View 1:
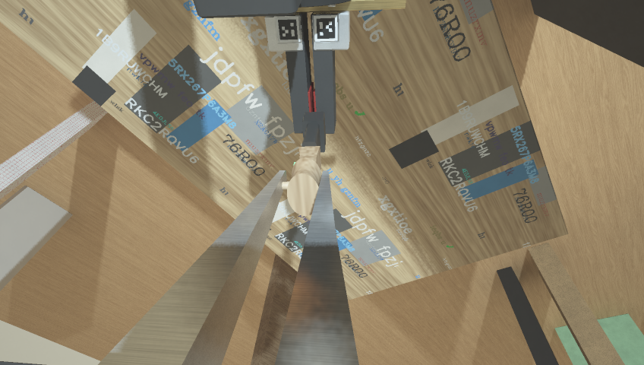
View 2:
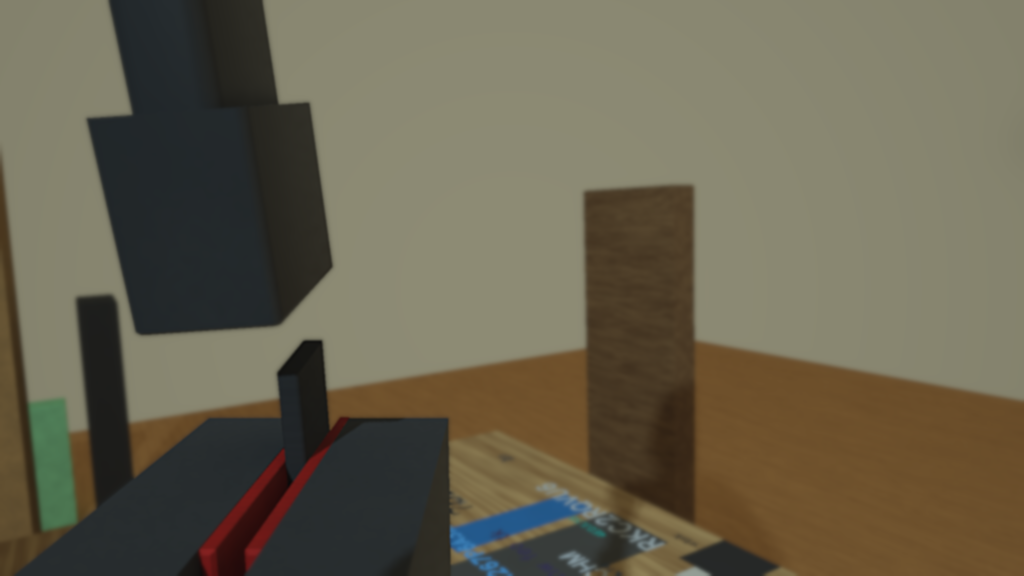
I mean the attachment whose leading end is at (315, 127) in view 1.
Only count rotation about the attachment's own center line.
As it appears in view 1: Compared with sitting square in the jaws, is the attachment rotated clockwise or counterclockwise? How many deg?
1 deg counterclockwise
